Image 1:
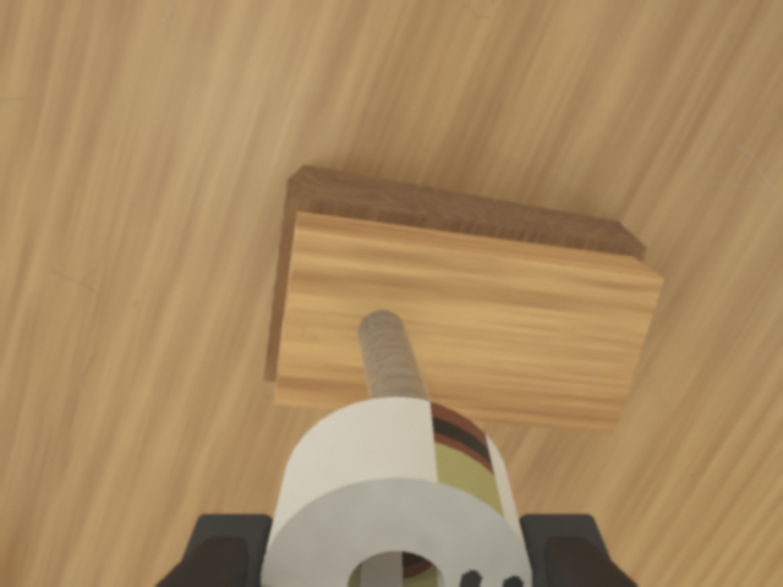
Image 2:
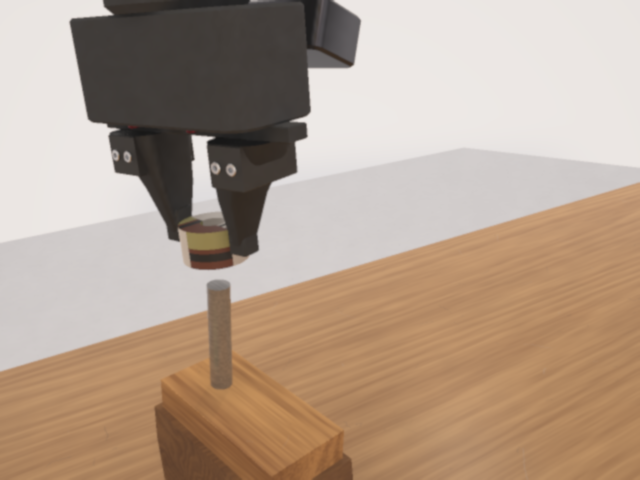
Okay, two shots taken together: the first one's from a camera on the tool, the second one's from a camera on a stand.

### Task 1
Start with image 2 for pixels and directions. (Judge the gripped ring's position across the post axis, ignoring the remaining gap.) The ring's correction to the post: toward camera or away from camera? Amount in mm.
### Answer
Toward camera, 6.8 mm.
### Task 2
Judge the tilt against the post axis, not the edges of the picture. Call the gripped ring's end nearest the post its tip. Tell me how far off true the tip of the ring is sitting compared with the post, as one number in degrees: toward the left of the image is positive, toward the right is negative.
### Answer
-5°
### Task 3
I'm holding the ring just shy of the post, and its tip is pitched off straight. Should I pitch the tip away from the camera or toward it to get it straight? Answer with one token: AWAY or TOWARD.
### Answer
AWAY
